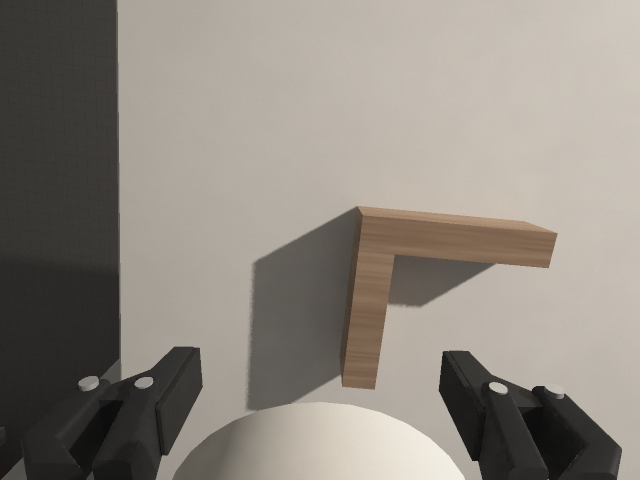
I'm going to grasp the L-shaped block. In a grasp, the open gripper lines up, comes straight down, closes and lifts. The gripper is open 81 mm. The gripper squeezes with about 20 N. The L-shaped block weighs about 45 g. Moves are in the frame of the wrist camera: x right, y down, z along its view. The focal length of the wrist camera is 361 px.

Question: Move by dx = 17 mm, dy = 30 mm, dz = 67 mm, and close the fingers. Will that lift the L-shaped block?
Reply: Yes.

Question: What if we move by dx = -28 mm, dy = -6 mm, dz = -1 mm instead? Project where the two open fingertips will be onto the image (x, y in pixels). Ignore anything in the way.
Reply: [116, 349] and [357, 353]

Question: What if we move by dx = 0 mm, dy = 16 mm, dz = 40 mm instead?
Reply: [230, 370] and [410, 373]

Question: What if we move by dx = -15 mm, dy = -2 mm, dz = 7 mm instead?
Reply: [166, 355] and [392, 358]

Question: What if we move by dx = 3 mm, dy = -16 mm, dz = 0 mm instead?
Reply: [210, 319] and [448, 323]

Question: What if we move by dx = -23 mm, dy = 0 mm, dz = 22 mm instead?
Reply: [161, 347] and [363, 350]

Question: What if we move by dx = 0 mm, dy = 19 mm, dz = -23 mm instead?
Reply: [173, 464] and [468, 469]

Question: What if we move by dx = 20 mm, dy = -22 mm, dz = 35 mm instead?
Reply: [274, 287] and [460, 290]

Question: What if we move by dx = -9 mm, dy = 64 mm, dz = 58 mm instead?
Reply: [222, 454] and [383, 457]
